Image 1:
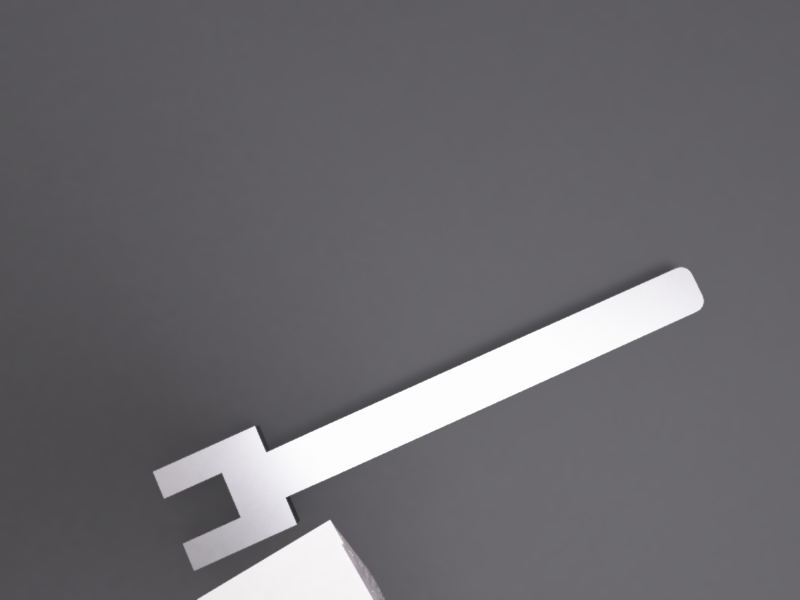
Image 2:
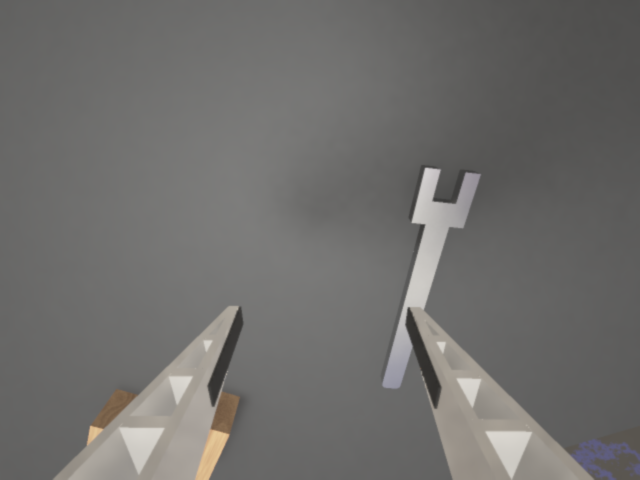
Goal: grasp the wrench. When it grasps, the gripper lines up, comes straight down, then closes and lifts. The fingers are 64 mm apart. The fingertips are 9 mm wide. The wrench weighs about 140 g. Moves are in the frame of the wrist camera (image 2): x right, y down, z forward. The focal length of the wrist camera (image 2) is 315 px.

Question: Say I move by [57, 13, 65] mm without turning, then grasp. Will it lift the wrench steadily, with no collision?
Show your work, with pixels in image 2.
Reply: Open fingertips: [364, 310] and [471, 310]
Their height above the table: 15 mm
Way in: clear.
Between the pads: nothing. They close 7 mm short of it.
Answer: No
